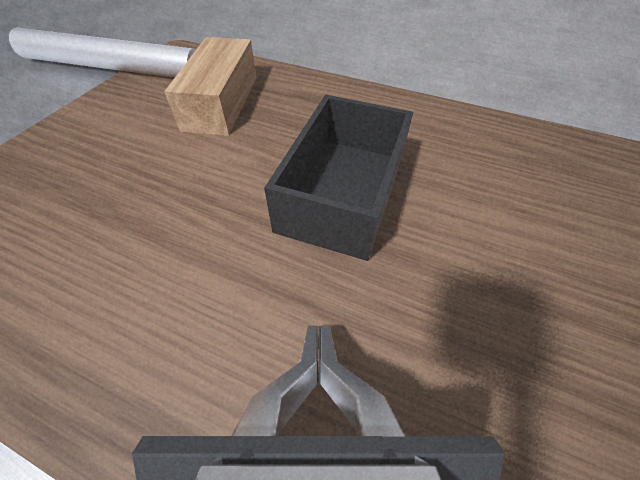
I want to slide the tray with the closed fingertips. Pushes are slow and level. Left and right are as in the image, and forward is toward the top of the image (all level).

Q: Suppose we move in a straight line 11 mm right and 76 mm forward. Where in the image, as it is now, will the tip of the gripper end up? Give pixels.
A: (337, 212)

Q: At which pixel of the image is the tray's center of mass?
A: (344, 175)

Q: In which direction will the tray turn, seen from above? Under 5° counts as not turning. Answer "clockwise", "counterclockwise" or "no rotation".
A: no rotation
